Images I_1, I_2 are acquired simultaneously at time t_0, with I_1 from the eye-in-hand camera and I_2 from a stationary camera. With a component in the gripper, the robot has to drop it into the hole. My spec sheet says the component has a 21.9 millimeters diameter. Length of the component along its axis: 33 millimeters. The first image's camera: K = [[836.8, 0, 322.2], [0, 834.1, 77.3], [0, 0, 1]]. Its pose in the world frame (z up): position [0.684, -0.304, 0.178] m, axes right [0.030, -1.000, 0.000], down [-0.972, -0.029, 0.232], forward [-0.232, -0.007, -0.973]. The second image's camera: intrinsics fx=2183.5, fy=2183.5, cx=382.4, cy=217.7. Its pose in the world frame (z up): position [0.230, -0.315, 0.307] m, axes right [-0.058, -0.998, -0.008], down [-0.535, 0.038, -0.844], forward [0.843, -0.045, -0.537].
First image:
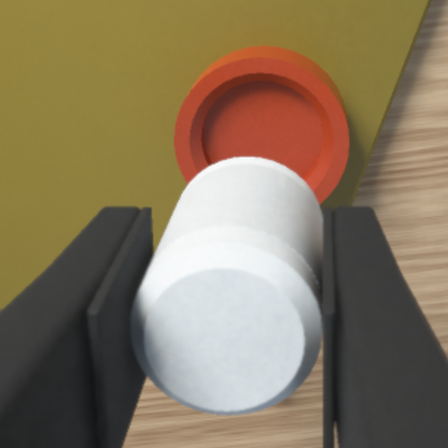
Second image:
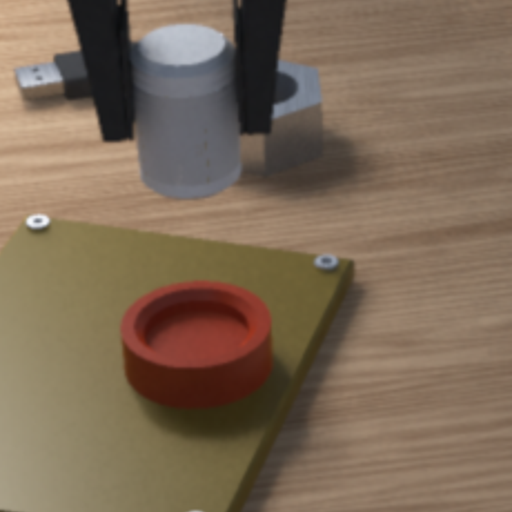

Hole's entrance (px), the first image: [261, 142]
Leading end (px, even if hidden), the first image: [250, 221]
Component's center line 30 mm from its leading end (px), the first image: [227, 327]
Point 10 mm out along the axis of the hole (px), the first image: [257, 159]
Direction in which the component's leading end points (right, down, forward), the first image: [0.00, -0.24, 0.97]
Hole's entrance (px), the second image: [196, 323]
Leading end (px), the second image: [191, 178]
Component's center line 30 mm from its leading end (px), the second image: [182, 56]
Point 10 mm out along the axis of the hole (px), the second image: [193, 286]
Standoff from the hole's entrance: 3.81 cm
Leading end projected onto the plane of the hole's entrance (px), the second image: [200, 322]
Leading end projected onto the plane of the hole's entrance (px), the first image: [266, 143]
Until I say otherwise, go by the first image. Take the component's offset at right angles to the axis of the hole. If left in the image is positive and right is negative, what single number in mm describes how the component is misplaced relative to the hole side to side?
-1.0 mm
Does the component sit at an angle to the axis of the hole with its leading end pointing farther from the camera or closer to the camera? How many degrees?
0°
